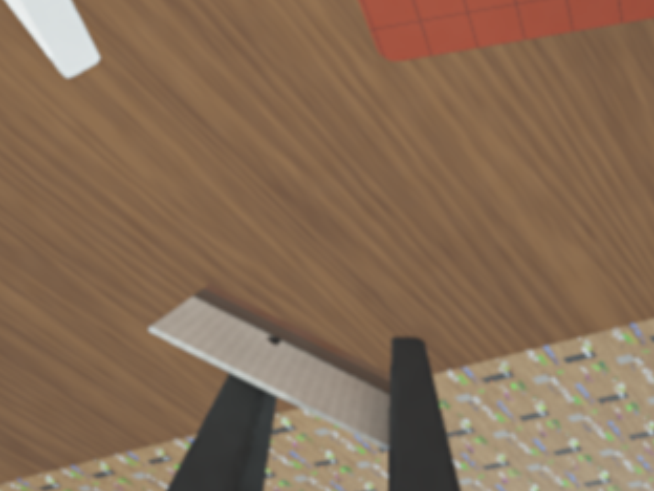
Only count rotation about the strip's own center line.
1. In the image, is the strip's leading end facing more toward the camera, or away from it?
away
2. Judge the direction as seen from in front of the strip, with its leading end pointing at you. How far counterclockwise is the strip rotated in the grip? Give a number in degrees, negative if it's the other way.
+26
